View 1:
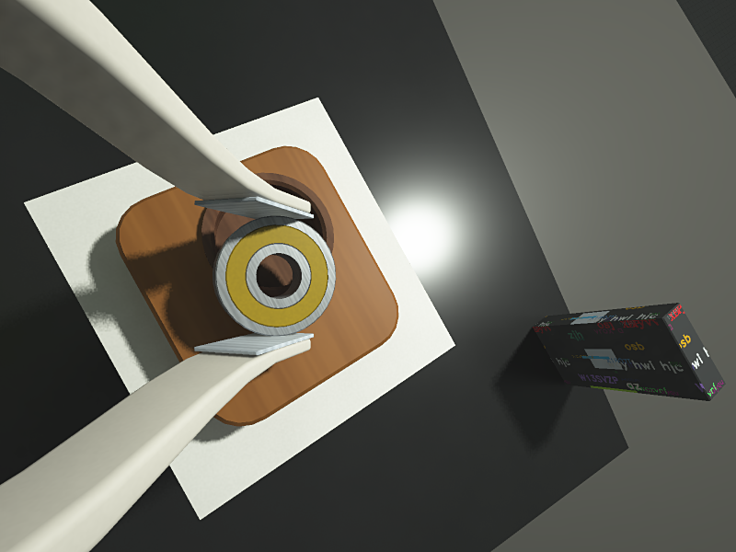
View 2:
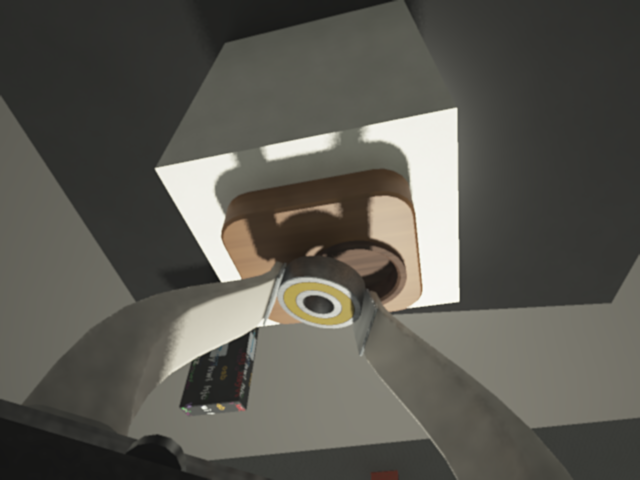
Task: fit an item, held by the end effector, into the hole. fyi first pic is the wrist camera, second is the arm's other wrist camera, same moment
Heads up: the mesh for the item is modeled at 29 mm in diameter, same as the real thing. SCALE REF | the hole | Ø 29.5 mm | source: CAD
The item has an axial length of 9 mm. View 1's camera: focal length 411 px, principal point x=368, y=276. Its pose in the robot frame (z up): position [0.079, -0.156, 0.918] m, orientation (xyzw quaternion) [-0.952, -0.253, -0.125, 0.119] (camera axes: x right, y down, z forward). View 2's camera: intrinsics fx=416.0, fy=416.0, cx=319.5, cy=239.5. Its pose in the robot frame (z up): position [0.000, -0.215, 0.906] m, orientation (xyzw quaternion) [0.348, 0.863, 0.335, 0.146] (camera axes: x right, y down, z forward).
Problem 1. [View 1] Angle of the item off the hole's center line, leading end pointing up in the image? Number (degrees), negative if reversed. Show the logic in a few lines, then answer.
Leading end at x=271, y=276
10 mm back along its center line: x=280, y=276
If it were straight, that would be at x=275, y=269
The difference has a component of 6.4 px down in the image
At about 4.14 px/mm, that's 6.4 / 4.14 = 1.5 mm
Its back end leans asin(1.5 / 10) = 9° that way, so its leading end points up in the image
Answer: 9
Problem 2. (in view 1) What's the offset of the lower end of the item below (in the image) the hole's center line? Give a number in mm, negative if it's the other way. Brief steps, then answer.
Leading end at x=271, y=276, hole at x=270, y=233
Gap along the axis ≈ 4.6 mm
Pushed straight in, it lands at x=270, y=278
Its miss has a component of 44.8 px down in the image
Scale that way ≈ 3.58 px/mm
Offset = 44.8 / 3.58 = 12.5 mm
Answer: 12.5
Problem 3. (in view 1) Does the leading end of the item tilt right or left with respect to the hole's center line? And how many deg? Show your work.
Leading end at x=271, y=276
10 mm back along its center line: x=280, y=276
If it were straight, that would be at x=275, y=269
The difference has a component of 5.4 px right
At about 4.29 px/mm, that's 5.4 / 4.29 = 1.3 mm
Its back end leans asin(1.3 / 10) = 7° that way, so its leading end points left
Answer: left, 7°
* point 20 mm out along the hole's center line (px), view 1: x=277, y=211
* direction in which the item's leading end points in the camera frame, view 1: [-0.41, 0.00, 0.91]
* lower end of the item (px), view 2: x=324, y=283
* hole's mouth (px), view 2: x=357, y=280
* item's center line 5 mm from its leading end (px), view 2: x=321, y=294
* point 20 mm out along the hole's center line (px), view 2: x=360, y=326
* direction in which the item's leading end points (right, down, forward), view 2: [0.20, -0.72, 0.67]
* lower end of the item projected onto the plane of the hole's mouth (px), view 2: x=324, y=273
